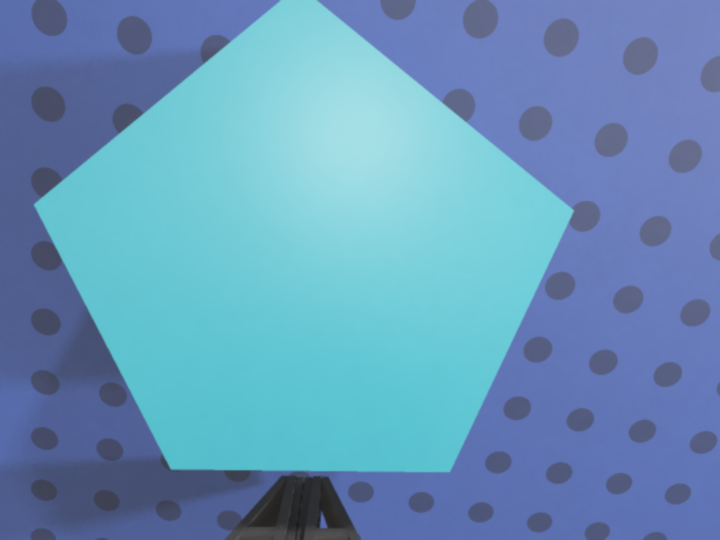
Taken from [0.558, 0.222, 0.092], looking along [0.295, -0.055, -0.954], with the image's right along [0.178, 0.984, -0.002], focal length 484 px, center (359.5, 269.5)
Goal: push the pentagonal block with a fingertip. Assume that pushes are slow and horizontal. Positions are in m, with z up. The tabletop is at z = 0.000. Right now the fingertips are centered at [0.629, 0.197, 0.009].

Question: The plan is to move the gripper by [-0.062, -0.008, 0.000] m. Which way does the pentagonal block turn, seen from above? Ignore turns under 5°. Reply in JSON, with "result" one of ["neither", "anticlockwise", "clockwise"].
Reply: {"result": "clockwise"}
